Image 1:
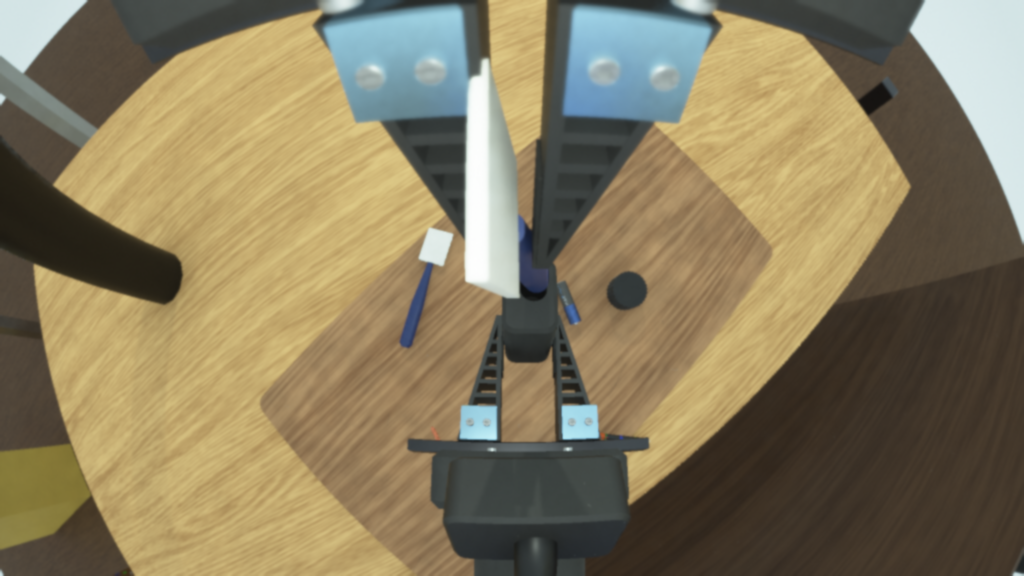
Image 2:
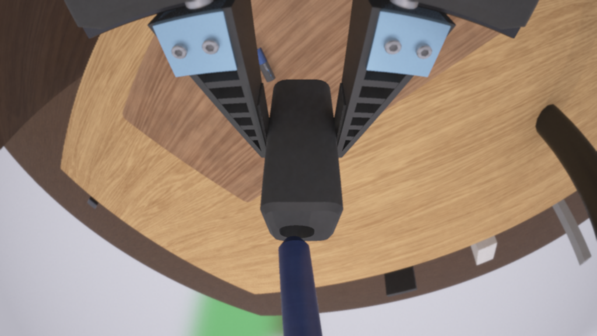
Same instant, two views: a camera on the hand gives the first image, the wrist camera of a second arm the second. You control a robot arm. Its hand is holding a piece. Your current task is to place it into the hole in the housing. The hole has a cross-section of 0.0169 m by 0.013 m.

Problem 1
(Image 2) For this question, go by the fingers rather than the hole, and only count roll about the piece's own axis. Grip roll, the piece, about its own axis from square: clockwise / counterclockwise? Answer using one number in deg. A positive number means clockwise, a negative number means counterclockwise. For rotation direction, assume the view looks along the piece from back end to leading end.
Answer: -1

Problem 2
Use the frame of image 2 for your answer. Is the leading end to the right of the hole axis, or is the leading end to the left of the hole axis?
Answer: Left

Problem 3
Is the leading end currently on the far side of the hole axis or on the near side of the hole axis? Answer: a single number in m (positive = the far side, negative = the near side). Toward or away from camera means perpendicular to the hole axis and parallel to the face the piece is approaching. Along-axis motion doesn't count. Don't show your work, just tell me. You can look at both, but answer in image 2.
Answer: 0.002

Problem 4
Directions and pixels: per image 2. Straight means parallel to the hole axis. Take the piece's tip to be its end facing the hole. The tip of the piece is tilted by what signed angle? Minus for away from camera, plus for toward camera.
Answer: -20°
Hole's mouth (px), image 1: x=533, y=284
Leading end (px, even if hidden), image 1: x=536, y=276
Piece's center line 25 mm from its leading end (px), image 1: x=533, y=270
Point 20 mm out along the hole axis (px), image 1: x=535, y=264
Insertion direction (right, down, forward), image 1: [0.00, 0.40, 0.92]
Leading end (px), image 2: x=293, y=242
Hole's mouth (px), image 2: x=296, y=232
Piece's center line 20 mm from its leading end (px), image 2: x=298, y=291
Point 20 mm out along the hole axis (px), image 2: x=296, y=285
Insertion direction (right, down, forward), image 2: [0.00, -0.85, 0.53]
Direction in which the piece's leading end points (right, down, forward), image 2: [-0.10, -0.61, 0.78]
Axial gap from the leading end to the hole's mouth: 0.003 m
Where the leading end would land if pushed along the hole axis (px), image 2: x=293, y=234
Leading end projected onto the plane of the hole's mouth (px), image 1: x=536, y=279

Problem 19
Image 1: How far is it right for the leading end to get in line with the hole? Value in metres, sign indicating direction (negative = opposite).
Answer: -0.001

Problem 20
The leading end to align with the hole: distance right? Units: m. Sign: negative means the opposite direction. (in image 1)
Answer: -0.001
